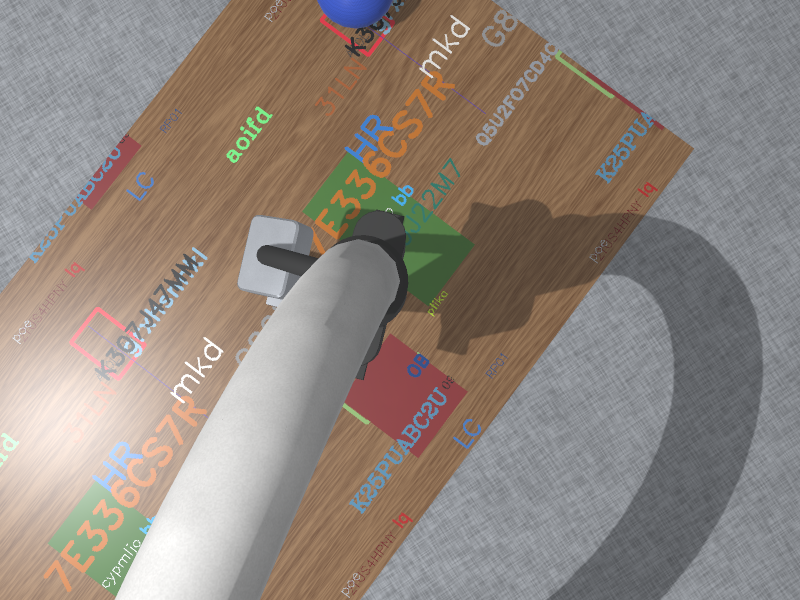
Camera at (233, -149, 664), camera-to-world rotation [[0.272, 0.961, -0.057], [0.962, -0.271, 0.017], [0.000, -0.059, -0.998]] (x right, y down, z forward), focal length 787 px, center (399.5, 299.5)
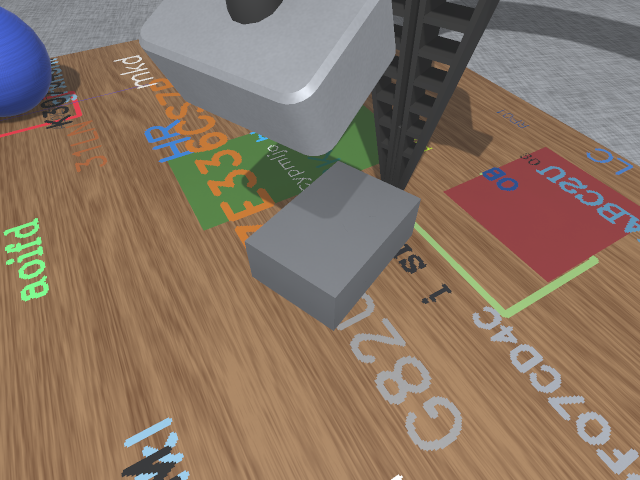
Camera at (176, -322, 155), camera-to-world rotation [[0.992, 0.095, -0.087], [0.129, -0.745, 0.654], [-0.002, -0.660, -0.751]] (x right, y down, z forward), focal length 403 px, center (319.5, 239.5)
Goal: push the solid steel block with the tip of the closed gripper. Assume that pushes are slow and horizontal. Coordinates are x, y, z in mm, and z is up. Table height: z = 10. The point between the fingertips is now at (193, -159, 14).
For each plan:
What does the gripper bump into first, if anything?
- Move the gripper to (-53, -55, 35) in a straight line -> Nothing
